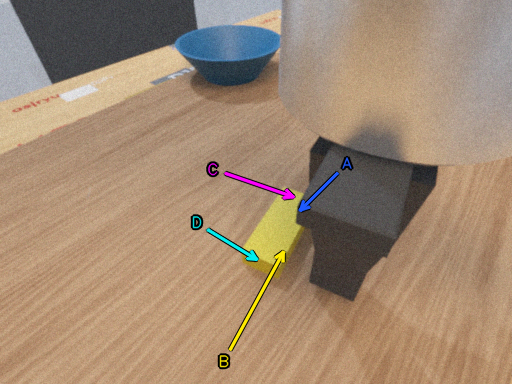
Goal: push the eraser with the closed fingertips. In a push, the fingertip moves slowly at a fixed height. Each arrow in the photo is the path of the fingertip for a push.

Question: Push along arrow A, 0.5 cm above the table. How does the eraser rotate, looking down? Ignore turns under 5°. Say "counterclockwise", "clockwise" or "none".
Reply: none
